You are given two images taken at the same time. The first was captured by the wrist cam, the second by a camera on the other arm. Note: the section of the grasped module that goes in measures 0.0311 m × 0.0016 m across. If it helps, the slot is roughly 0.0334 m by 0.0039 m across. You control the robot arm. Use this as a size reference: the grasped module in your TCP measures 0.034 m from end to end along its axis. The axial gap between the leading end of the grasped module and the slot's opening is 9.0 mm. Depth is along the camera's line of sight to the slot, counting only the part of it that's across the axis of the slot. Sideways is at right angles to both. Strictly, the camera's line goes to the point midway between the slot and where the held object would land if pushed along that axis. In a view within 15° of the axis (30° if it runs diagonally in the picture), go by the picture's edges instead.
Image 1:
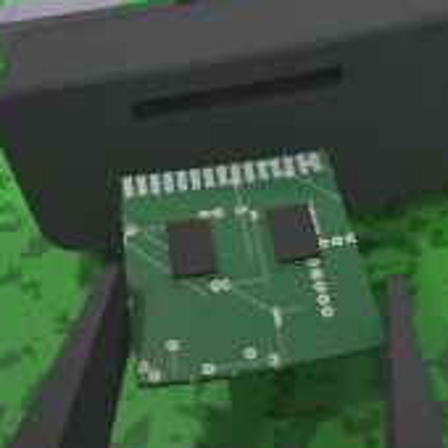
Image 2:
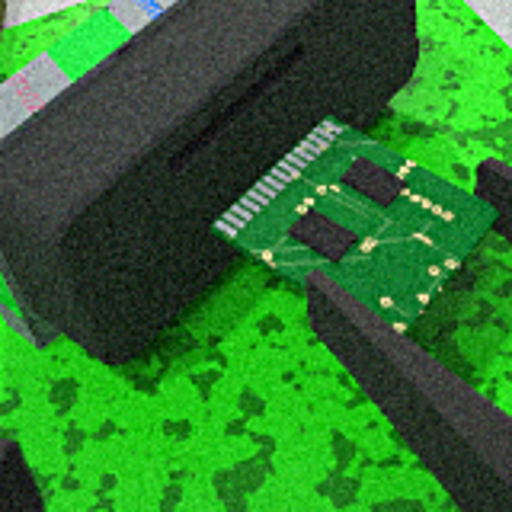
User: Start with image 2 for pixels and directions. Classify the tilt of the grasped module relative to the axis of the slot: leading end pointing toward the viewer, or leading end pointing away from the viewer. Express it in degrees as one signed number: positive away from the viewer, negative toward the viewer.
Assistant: -8.6
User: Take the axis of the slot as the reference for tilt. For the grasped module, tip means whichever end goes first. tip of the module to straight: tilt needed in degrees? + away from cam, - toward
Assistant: +8.6°
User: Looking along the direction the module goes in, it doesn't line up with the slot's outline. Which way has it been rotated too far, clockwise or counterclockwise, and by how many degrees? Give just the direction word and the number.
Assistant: clockwise 5.1
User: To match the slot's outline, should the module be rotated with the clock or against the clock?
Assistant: against
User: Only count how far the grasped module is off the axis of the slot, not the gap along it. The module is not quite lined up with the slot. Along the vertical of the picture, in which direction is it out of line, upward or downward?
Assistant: Downward
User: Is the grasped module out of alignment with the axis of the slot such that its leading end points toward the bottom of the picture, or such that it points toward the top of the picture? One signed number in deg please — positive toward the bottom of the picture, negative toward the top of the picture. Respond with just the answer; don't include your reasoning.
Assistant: -3.7
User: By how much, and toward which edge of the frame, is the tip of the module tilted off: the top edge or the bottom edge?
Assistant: 3.7° toward the top edge
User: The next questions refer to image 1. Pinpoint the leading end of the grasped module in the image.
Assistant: (223,167)
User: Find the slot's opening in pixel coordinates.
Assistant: (237,96)
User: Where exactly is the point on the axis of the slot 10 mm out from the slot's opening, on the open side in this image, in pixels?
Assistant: (244,137)
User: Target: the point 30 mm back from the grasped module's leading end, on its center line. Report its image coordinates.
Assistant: (259,344)
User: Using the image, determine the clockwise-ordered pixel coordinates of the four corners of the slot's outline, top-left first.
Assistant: (130,103), (341,67), (343,86), (136,123)
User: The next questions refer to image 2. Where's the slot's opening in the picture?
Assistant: (240,107)
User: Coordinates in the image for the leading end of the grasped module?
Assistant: (271,170)
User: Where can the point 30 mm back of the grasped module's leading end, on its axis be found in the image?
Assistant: (430,263)
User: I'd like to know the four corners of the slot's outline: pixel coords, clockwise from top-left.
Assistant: (168,161), (302,41), (305,58), (173,178)
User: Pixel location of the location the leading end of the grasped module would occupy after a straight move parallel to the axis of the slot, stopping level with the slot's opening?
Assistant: (230,148)
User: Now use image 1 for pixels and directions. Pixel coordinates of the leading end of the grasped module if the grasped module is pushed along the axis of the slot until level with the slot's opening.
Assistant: (219,130)
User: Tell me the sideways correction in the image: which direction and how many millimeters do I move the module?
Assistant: Right, 3.7 mm
